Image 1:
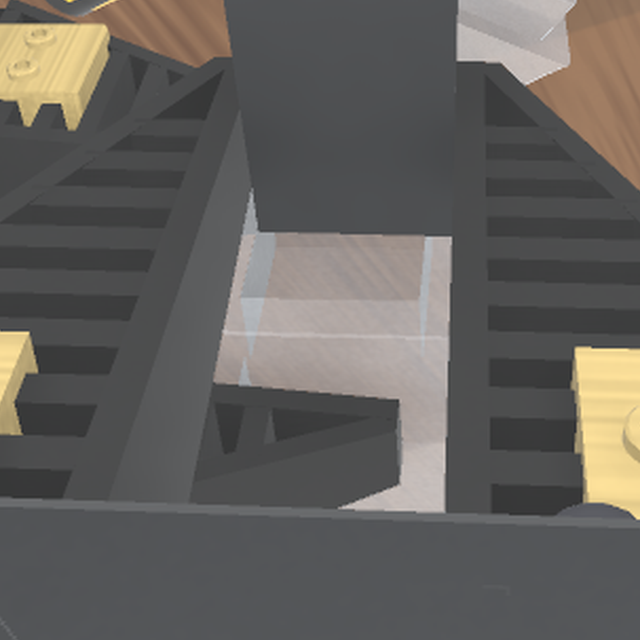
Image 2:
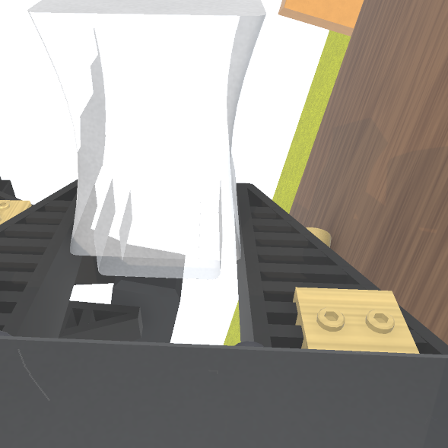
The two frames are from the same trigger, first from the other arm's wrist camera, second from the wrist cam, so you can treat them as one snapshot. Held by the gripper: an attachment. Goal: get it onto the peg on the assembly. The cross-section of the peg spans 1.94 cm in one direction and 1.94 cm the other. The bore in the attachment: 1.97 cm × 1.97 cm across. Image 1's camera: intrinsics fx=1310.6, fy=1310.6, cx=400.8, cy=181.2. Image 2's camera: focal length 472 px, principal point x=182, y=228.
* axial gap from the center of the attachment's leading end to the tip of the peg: 13.2 mm
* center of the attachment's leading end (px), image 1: x=339, y=239
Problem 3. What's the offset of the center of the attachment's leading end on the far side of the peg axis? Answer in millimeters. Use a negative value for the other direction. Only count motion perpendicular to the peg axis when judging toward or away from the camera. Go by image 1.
2.3
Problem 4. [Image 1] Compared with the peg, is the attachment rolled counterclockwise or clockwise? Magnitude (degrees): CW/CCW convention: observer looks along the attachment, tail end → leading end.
1° counterclockwise
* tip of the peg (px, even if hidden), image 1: x=362, y=175
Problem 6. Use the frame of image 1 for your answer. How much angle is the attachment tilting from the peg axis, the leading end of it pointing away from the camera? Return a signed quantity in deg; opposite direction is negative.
10
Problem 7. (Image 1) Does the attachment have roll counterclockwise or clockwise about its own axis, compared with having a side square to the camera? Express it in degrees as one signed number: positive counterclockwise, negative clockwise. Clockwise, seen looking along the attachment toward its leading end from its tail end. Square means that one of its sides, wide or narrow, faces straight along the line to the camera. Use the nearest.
10
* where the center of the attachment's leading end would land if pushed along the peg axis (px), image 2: x=156, y=274
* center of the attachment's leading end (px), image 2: x=163, y=240
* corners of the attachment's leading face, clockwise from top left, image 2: x=116, y=207, x=218, y=211, x=220, y=280, x=96, y=276
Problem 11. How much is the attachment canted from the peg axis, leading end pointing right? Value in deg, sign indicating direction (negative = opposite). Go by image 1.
-1
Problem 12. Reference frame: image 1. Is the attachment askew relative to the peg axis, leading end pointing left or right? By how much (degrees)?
1° left
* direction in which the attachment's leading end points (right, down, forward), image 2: [0.00, 0.81, 0.59]
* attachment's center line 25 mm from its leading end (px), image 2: x=161, y=158
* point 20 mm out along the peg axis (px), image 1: x=368, y=289
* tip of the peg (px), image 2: x=151, y=266
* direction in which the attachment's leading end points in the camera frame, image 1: [-0.04, -0.78, -0.62]
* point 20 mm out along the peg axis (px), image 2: x=161, y=212
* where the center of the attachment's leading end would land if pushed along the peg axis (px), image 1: x=333, y=161
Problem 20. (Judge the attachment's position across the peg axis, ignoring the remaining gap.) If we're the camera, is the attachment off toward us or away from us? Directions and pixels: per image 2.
toward us
